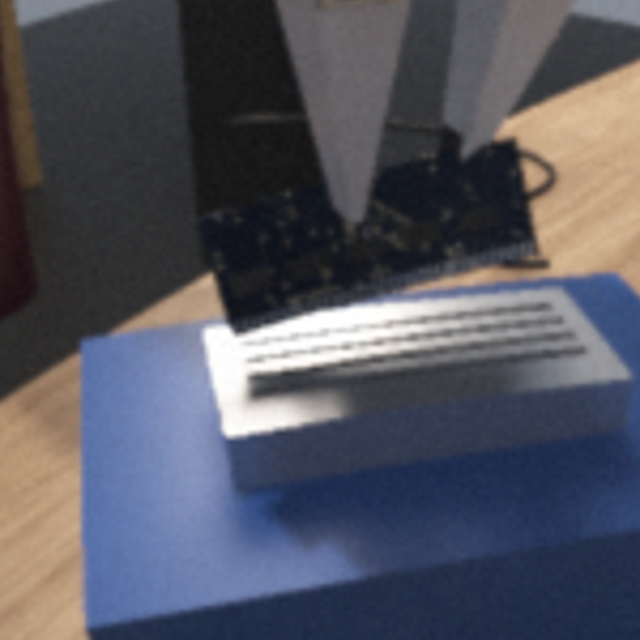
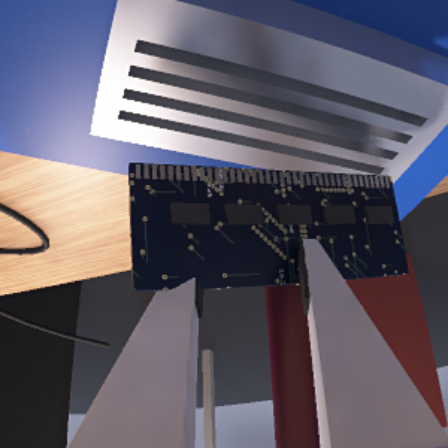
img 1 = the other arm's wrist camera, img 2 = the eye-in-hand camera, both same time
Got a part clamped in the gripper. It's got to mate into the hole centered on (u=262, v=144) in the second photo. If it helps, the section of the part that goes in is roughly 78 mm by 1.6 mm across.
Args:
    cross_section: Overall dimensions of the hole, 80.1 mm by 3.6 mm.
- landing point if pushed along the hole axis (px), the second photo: x=273, y=146
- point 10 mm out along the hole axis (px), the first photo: x=400, y=287

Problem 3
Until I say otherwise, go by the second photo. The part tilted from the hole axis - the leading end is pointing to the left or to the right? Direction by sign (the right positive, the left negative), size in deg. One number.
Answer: -1

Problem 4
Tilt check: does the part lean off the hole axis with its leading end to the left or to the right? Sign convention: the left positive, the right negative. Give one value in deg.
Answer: 1
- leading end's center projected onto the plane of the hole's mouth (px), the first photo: x=388, y=324
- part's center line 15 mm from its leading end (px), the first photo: x=373, y=235
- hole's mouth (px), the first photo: x=400, y=322

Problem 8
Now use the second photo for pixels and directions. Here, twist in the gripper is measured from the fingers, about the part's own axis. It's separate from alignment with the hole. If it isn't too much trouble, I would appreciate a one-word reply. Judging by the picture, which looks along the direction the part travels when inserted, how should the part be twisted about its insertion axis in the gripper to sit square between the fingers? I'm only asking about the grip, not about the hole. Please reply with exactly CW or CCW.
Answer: CCW
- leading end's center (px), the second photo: x=276, y=170
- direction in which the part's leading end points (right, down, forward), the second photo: [-0.10, -0.94, 0.34]
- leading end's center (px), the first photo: x=388, y=293

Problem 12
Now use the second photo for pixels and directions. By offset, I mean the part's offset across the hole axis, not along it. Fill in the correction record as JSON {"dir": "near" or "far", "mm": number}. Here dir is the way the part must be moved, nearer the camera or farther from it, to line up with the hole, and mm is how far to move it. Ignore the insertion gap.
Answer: {"dir": "near", "mm": 1.1}

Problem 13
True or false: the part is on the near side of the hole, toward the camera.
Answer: False
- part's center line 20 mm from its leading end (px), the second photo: x=285, y=244

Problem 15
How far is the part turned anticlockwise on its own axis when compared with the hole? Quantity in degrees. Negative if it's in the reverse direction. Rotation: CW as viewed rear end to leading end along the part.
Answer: -1
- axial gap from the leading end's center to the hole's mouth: 8.7 mm

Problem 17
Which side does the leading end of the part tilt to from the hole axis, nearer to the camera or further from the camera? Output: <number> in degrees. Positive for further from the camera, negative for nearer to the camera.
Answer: -19

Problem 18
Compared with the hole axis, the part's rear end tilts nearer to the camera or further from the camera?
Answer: further
